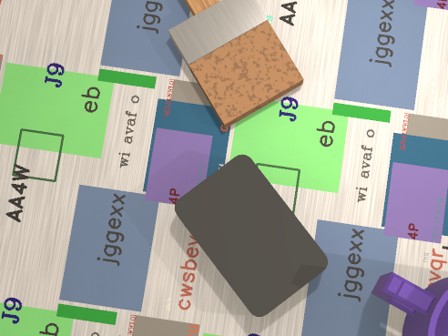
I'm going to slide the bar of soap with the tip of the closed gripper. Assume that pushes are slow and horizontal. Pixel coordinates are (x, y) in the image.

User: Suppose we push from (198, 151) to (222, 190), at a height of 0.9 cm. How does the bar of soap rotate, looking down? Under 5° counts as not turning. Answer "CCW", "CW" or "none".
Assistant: none
